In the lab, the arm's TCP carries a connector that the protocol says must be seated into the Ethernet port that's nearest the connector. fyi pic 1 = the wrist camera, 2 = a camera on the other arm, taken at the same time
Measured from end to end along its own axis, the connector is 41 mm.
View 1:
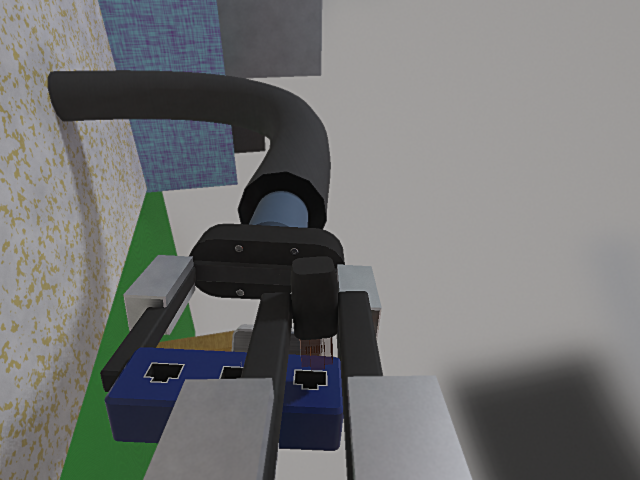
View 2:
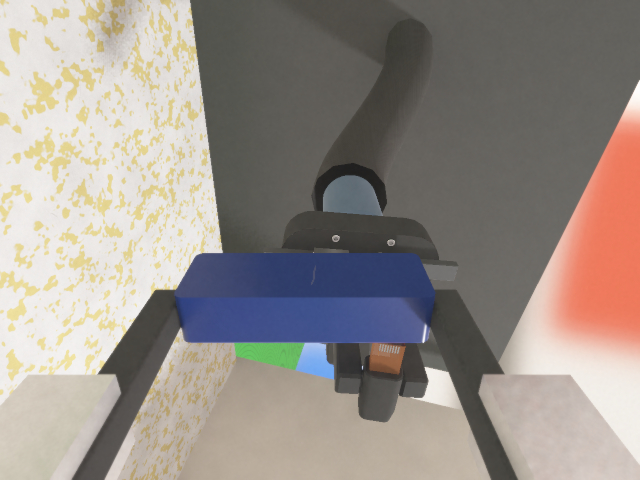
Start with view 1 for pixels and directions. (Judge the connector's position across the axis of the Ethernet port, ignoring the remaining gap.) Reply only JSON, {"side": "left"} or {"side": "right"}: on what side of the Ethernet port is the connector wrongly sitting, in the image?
{"side": "right"}

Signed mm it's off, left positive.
-1.9 mm

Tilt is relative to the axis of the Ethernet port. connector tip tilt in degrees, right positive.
4

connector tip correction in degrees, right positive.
-4

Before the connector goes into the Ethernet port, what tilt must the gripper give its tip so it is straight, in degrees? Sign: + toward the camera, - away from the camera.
+2°

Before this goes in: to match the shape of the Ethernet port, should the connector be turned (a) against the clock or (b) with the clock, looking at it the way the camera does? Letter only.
b

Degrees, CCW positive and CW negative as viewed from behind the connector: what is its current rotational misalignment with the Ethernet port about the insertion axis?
7°

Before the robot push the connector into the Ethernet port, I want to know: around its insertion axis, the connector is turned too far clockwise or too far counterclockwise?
Too far counterclockwise
